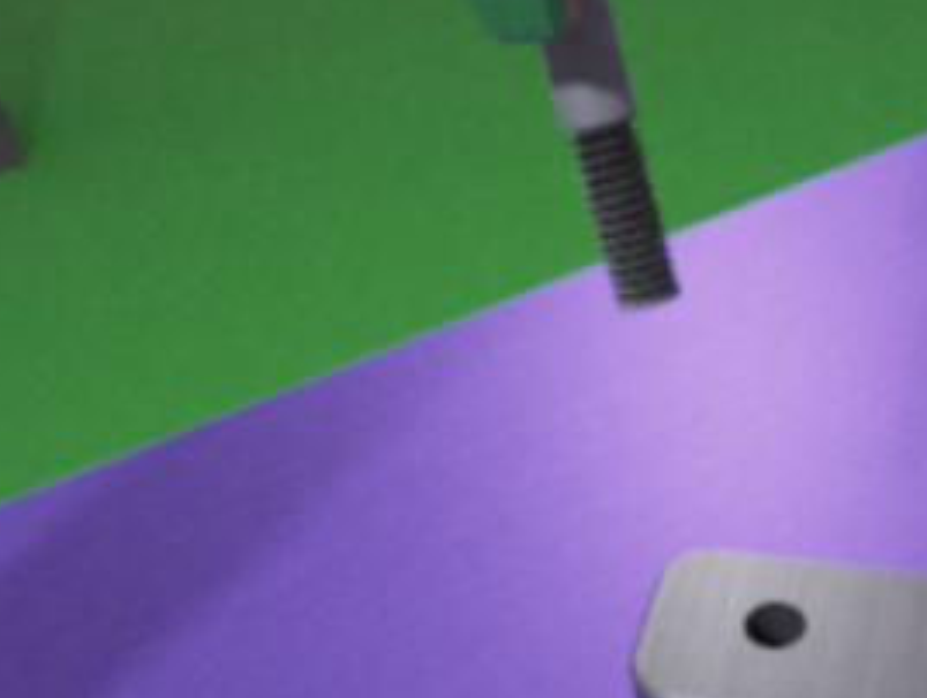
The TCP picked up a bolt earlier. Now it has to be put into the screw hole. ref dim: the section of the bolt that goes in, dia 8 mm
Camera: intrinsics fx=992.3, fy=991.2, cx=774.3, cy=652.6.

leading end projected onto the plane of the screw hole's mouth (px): (688, 603)
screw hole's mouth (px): (774, 625)
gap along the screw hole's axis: 49 mm
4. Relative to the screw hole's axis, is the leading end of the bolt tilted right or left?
right
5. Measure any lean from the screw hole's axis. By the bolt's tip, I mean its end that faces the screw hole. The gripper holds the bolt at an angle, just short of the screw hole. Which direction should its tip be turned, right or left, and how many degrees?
Left, 9 degrees
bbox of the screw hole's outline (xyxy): [742, 601, 807, 649]
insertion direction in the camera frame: [0.02, 0.64, 0.77]
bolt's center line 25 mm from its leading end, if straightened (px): (617, 52)
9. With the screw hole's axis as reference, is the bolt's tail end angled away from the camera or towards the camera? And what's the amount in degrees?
away, 18°
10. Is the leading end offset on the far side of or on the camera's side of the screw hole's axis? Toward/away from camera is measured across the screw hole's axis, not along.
far side
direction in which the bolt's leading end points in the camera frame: [0.21, 0.82, 0.53]
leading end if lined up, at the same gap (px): (765, 322)
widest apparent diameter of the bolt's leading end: 69 px
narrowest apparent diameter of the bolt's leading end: 15 px
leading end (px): (649, 301)
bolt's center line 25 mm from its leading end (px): (578, 42)
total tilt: 20°
